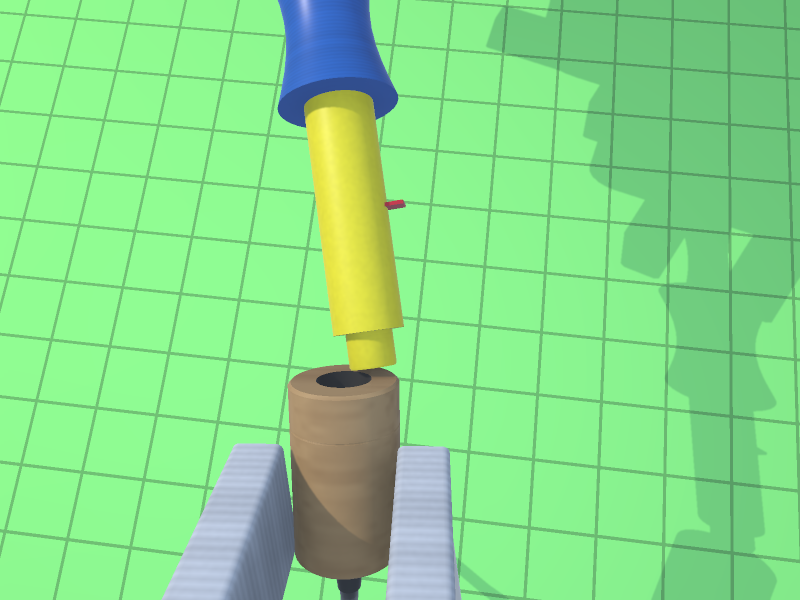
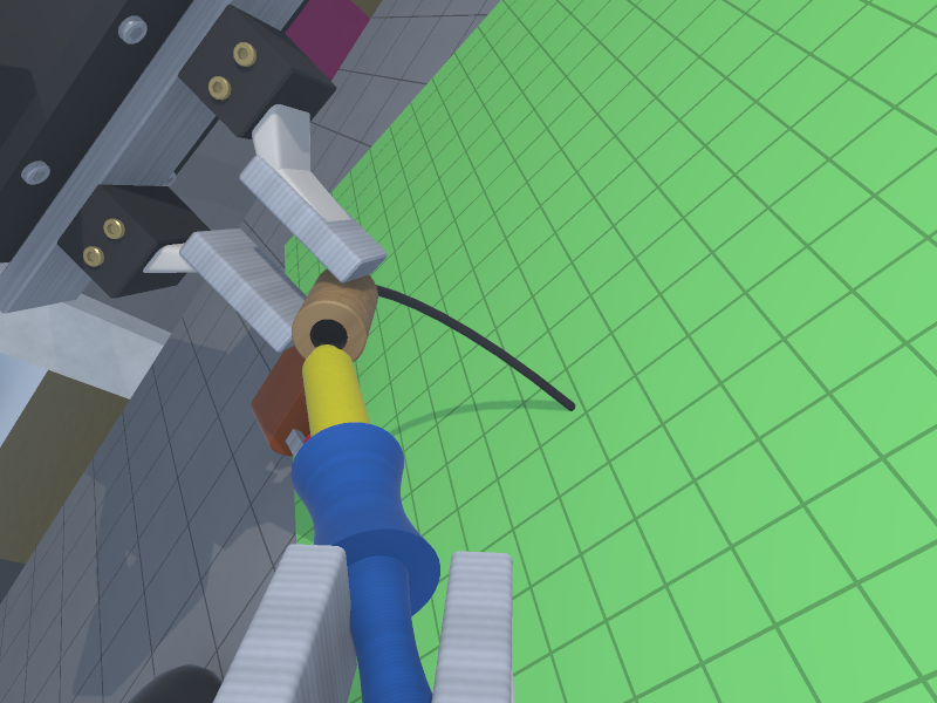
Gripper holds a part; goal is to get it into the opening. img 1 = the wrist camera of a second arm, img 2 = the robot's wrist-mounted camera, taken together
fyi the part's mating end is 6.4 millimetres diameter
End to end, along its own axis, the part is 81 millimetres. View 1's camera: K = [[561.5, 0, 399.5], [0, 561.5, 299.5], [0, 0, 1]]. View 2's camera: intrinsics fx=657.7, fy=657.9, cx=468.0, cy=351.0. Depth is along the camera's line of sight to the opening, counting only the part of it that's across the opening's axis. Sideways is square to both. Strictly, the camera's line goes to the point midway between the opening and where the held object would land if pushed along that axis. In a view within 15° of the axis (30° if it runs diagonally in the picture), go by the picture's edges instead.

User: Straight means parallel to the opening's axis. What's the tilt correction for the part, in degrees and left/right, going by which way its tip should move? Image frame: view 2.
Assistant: 14° right
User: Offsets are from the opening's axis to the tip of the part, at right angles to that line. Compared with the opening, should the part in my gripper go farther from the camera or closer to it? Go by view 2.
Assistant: It should go closer to the camera.
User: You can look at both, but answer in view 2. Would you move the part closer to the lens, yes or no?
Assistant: Yes
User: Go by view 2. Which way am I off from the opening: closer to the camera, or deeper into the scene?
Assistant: Deeper into the scene.
